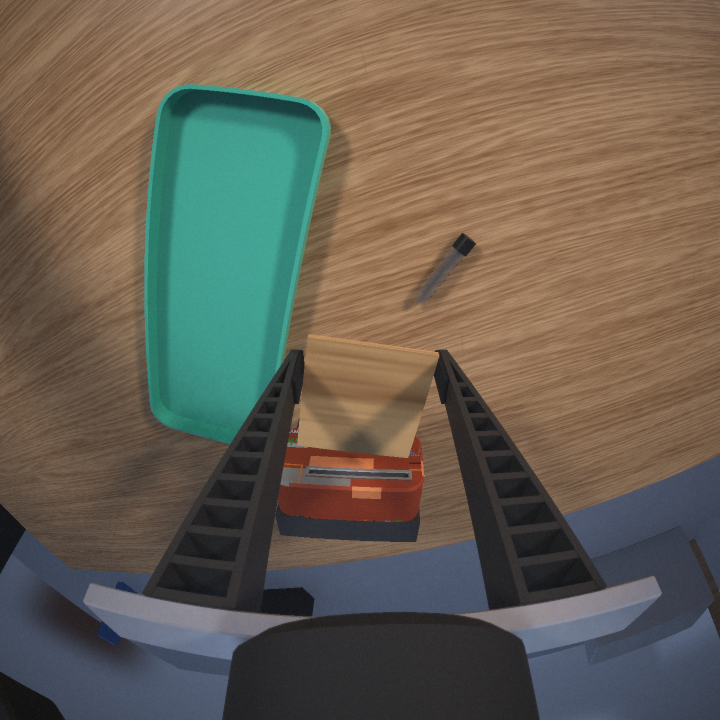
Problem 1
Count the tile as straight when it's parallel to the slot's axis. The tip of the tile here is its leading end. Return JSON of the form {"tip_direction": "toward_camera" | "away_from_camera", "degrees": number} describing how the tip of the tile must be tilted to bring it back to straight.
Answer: {"tip_direction": "away_from_camera", "degrees": 2}
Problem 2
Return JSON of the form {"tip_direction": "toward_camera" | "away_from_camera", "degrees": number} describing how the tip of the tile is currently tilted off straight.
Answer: {"tip_direction": "toward_camera", "degrees": 2}
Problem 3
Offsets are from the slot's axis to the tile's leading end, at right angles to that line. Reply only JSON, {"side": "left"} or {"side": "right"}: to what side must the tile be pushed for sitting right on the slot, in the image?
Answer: {"side": "right"}
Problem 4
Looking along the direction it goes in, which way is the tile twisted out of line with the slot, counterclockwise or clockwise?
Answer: It's twisted 3° counterclockwise out of line.
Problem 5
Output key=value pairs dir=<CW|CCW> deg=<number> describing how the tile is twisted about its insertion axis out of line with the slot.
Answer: dir=CCW deg=3
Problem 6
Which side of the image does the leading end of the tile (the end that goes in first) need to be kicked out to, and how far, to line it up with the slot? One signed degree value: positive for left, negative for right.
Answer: -8°
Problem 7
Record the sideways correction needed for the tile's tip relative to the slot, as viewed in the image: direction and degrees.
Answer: Right, 8°
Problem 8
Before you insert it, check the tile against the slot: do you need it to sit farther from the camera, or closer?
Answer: Farther
